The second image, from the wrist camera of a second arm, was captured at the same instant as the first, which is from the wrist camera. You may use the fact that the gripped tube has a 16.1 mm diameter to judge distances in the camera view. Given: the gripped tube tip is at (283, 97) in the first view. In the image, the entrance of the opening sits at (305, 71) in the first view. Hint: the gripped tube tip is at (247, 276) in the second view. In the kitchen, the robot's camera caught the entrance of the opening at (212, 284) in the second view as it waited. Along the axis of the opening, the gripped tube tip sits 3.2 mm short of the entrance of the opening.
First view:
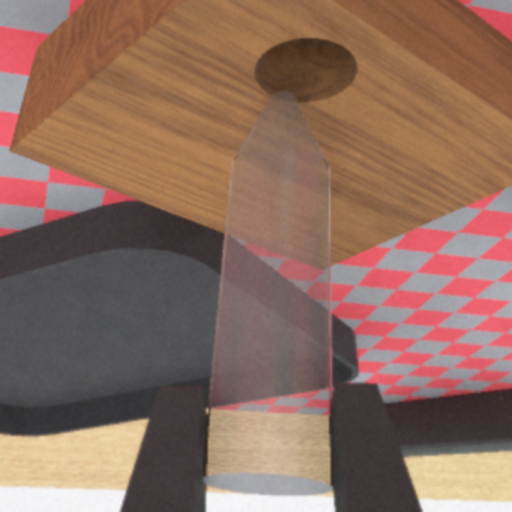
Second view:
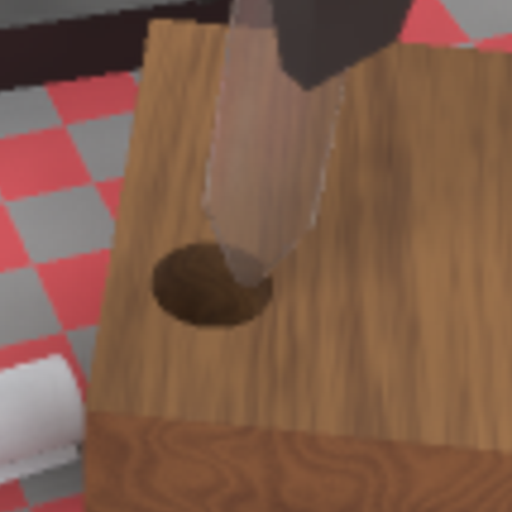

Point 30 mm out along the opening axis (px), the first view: (317, 231)
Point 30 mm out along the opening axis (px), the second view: (224, 126)
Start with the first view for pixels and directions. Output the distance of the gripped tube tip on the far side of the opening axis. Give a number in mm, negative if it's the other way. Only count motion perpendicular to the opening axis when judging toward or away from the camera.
3
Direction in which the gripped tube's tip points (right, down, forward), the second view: [-0.10, 0.62, 0.78]
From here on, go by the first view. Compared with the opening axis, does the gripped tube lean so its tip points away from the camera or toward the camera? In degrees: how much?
Toward, 0.6°
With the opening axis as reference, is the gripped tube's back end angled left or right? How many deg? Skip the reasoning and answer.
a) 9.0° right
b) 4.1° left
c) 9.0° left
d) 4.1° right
b
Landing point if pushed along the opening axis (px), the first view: (282, 83)
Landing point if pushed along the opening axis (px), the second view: (245, 291)
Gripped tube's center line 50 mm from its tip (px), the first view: (269, 414)
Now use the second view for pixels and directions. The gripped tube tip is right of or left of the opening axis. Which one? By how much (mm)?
Right, 5 mm
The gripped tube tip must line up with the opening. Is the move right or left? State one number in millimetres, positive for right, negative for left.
-5
